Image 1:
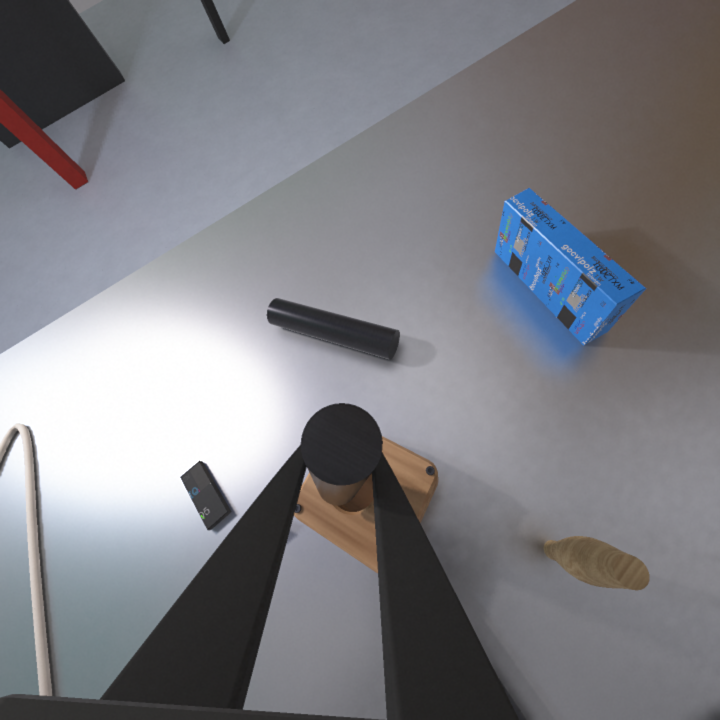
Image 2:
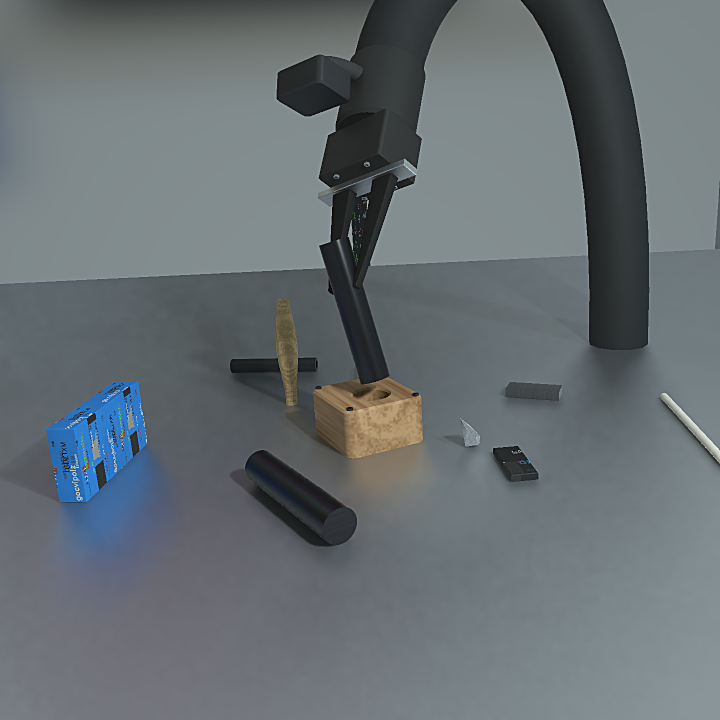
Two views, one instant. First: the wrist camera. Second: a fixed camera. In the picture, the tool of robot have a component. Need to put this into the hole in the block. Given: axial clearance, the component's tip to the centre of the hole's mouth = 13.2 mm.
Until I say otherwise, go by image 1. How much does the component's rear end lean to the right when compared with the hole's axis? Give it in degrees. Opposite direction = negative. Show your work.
Tip at (338, 483)
50 mm back along its center line: (339, 471)
If it were straight, that would be at (309, 473)
The difference has a component of 28.5 px to the right
At about 2.11 px/mm, that's 28.5 / 2.11 = 13.5 mm
Its rear end leans asin(13.5 / 50) = 16° that way, so its tip points to the left
Final answer: +16
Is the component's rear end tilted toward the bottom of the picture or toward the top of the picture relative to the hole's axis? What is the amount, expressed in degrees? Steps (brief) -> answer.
Tip at (338, 483)
50 mm back along its center line: (339, 471)
If it were straight, that would be at (309, 473)
The difference has a component of 1.7 px toward the top of the picture
At about 2.3 px/mm, that's 1.7 / 2.3 = 0.7 mm
Its rear end leans asin(0.7 / 50) = 1° that way, so its tip points toward the bottom of the picture
Final answer: up, 1°
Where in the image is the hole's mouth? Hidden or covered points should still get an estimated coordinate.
(352, 485)
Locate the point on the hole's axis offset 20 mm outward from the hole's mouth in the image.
(344, 482)
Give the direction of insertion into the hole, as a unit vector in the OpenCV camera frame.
[0.20, 0.40, 0.89]
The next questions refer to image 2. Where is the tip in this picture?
(375, 379)
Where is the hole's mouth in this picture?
(370, 393)
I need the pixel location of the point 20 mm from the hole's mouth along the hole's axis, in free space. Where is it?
(369, 370)
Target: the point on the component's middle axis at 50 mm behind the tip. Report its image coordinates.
(357, 318)
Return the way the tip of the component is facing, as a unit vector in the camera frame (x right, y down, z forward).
[0.29, 0.95, 0.13]
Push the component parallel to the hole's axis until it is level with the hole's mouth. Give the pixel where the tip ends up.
(376, 395)
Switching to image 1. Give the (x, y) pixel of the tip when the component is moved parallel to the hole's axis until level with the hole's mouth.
(343, 485)
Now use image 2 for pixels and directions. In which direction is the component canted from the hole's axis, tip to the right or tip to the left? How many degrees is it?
right, 13°
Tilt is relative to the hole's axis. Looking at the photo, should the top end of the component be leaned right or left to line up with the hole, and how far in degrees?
Right, 13°
